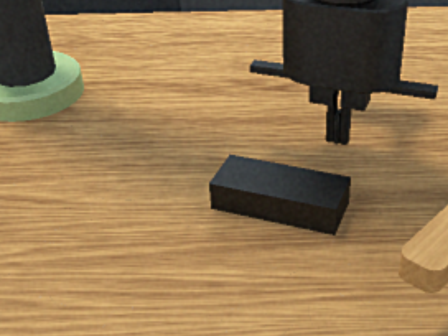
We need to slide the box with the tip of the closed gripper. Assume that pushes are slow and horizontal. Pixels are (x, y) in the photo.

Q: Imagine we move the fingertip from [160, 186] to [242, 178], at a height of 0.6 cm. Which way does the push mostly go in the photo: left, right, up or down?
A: right

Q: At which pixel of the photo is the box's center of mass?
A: [280, 193]

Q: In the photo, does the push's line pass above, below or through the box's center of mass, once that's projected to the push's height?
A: Above it

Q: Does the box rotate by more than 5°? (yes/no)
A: yes
